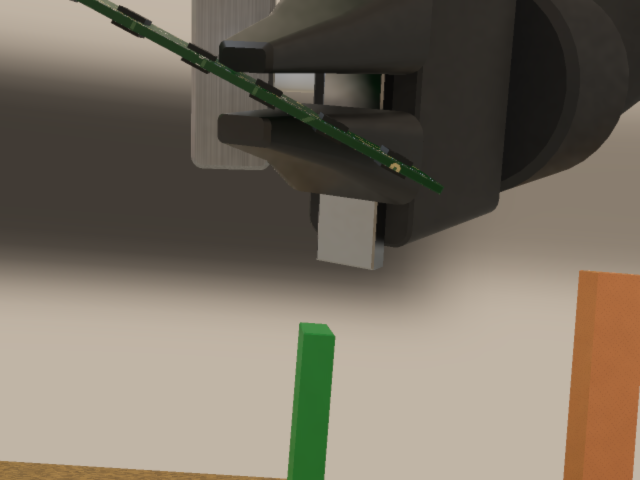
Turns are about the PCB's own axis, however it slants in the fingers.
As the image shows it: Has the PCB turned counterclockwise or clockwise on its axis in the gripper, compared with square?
clockwise
